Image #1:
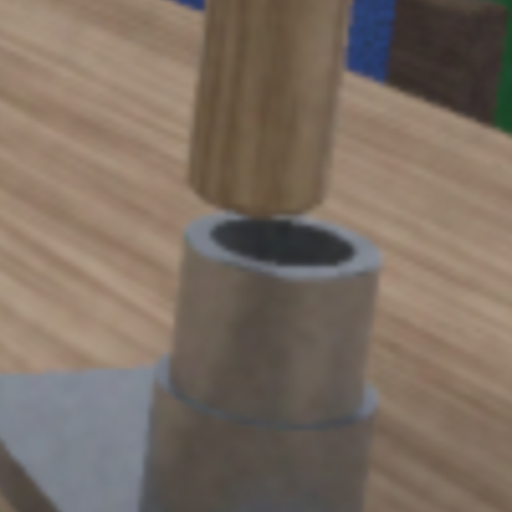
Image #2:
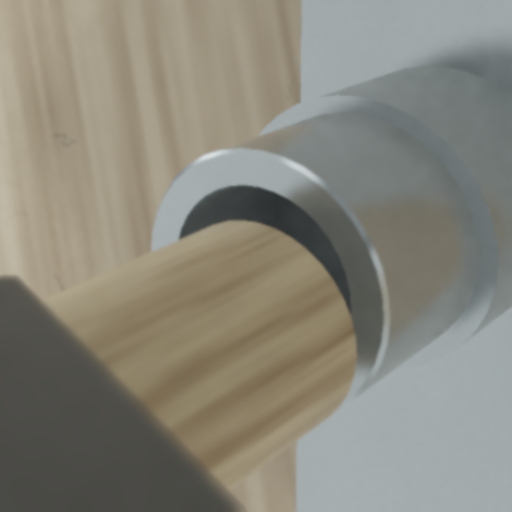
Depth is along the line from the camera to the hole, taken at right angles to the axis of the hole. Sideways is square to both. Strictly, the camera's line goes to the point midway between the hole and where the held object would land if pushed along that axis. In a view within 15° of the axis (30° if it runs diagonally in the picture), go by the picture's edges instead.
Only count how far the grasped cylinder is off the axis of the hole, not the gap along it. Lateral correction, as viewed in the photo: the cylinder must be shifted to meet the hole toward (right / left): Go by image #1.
Right
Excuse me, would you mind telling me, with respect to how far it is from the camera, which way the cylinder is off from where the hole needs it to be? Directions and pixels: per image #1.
Too near the camera
